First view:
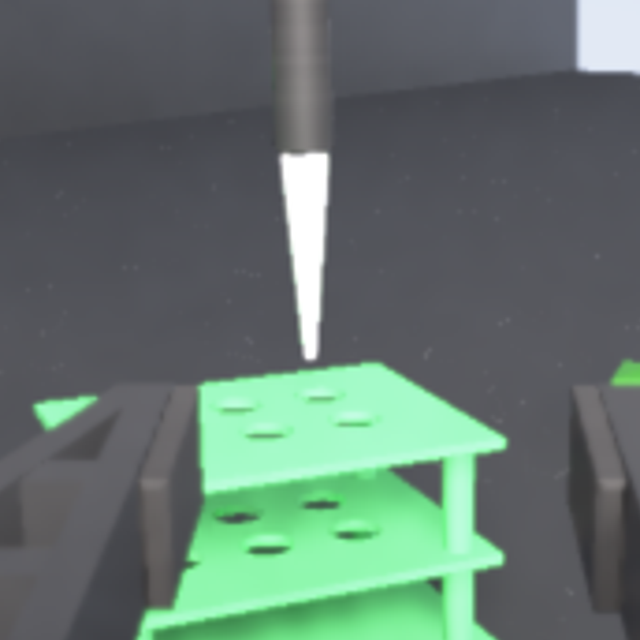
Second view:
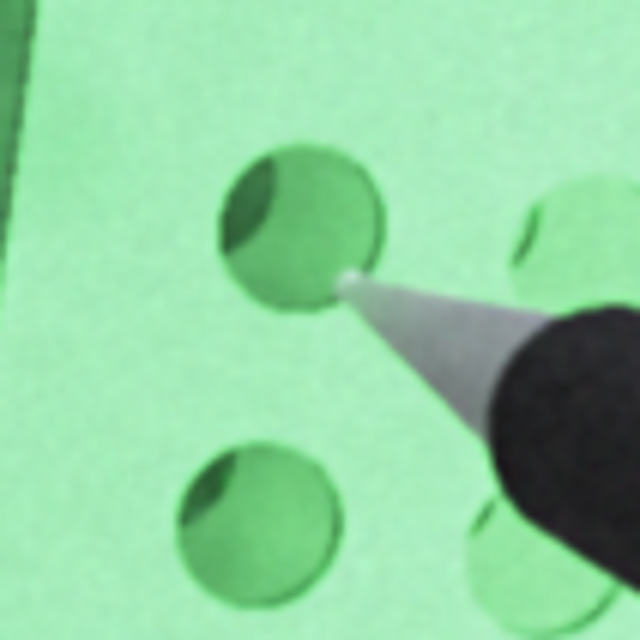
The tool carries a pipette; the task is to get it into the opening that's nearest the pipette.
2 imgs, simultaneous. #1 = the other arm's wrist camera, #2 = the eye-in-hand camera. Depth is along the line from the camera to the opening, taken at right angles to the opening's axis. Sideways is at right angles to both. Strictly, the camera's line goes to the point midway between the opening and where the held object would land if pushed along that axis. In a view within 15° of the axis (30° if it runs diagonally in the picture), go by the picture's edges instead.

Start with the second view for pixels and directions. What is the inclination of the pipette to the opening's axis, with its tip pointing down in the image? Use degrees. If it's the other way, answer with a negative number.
-1
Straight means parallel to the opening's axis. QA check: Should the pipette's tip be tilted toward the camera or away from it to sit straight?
The tip should be tilted 2° toward the camera.
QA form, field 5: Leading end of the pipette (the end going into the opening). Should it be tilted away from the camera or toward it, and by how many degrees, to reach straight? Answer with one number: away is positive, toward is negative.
-2°
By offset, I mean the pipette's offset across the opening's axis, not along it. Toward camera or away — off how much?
1 mm away from the camera.
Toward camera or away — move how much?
1 mm toward the camera.
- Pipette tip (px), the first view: (310, 356)
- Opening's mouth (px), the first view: (320, 395)
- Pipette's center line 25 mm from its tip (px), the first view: (306, 218)
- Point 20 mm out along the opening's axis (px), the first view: (319, 287)
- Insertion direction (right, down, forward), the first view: [0.00, 0.99, 0.17]
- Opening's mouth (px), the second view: (301, 229)
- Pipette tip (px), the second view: (350, 288)
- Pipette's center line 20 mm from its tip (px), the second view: (474, 355)
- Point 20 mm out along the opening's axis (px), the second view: (428, 284)
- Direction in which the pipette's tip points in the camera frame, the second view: [-0.05, -0.12, 0.99]
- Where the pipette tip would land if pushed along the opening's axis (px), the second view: (305, 267)
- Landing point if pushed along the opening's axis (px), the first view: (310, 397)
